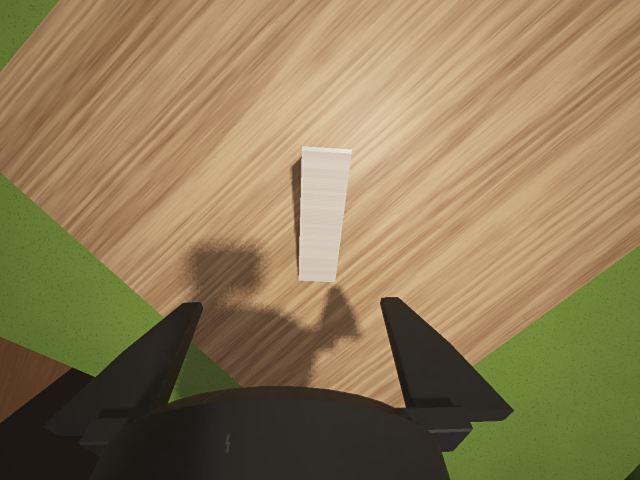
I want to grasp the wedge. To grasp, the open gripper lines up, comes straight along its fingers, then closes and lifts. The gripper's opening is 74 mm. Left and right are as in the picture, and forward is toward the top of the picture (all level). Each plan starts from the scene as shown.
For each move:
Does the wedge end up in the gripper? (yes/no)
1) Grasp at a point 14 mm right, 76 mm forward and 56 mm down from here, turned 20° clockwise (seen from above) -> no
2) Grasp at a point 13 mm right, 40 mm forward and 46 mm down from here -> no
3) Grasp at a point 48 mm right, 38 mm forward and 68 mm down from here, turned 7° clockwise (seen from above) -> no
